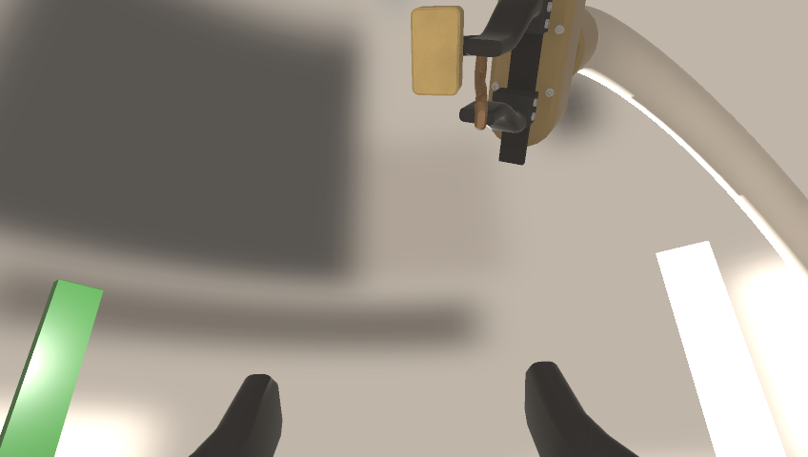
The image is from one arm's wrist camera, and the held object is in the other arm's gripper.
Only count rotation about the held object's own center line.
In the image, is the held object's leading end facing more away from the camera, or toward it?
toward
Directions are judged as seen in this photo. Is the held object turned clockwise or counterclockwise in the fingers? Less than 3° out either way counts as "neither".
neither
